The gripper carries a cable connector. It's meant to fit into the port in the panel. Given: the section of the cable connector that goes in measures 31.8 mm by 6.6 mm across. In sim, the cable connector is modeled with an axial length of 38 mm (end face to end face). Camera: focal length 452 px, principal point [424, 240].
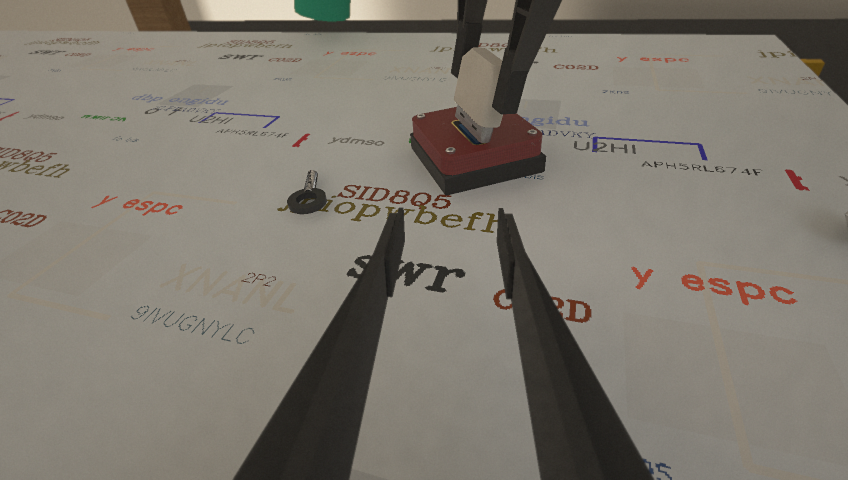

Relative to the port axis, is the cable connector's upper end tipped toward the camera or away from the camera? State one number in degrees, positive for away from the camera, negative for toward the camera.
-1
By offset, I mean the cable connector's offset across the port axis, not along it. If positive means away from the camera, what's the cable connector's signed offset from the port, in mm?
-3.0 mm
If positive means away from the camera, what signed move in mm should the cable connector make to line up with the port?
+3.0 mm
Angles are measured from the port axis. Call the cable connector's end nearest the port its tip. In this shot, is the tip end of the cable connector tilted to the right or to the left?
It's tilted to the left.
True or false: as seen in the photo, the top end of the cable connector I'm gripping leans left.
False
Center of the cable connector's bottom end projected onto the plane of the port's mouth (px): [471, 133]
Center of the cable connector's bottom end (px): [471, 128]
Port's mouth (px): [468, 131]
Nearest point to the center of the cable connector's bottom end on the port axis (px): [468, 126]
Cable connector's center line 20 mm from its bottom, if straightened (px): [471, 91]
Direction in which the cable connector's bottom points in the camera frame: [-0.16, 0.76, 0.63]
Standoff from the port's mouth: 3.1 mm
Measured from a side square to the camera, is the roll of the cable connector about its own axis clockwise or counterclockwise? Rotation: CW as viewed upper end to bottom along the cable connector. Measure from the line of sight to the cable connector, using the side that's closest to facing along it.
Counterclockwise
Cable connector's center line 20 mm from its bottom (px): [480, 91]
